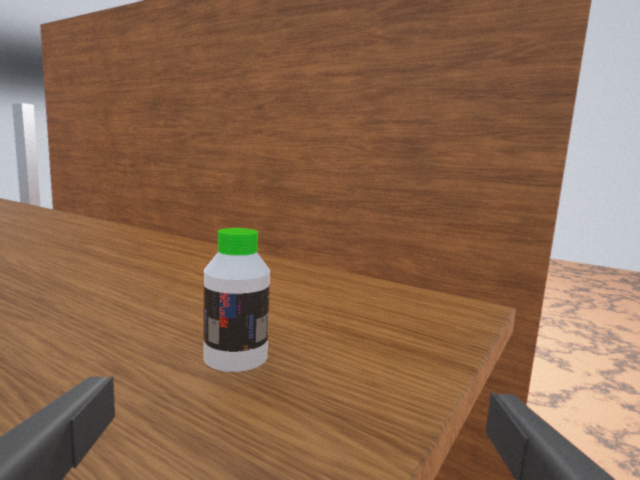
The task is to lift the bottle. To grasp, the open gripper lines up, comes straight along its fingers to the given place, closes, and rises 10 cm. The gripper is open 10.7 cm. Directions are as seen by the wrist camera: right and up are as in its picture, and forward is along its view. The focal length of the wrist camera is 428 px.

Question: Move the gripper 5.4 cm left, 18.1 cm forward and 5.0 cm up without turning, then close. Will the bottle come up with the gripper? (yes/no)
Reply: yes
